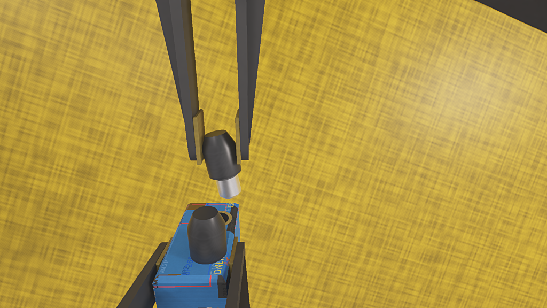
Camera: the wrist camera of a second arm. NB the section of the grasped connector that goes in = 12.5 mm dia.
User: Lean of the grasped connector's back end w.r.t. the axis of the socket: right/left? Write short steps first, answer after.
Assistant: Tip at (231, 195)
30 mm back along its center line: (218, 144)
If it were straight, that would be at (228, 144)
The difference has a component of 10.2 px left
At about 1.93 px/mm, that's 10.2 / 1.93 = 5.3 mm
Its back end leans asin(5.3 / 30) = 10° that way, so its tip points right
=> Left
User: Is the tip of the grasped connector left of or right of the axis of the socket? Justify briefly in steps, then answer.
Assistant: Tip at (231, 195), socket at (217, 218)
Gap along the axis ≈ 15.8 mm
Pushed straight in, it lands at (232, 218)
Its miss has a component of 15.1 px right
Scale that way ≈ 1.75 px/mm
Offset = 15.1 / 1.75 = 8.6 mm
=> Right
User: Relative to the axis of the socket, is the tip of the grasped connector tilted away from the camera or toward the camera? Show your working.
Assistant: Tip at (231, 195)
30 mm back along its center line: (218, 144)
If it were straight, that would be at (228, 144)
The difference has a component of 1.3 px away from the camera
At about 0.67 px/mm, that's 1.3 / 0.67 = 1.9 mm
Its back end leans asin(1.9 / 30) = 4° that way, so its tip points toward the camera
=> Toward
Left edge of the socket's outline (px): (205, 219)
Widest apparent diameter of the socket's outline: 23 px
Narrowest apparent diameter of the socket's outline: 13 px
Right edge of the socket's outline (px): (228, 217)
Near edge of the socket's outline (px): (217, 225)
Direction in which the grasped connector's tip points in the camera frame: [0.18, 0.92, 0.34]
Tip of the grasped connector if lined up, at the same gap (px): (215, 194)
